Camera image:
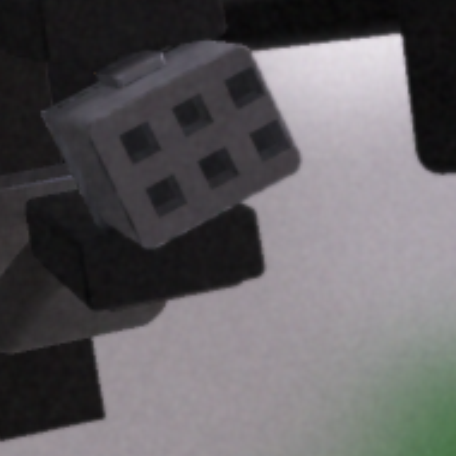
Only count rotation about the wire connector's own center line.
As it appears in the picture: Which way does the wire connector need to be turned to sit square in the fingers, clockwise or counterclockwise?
clockwise

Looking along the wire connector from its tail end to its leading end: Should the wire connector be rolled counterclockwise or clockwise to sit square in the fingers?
counterclockwise

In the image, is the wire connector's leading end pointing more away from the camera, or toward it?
toward

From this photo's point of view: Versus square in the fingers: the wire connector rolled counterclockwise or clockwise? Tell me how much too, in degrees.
17 degrees counterclockwise
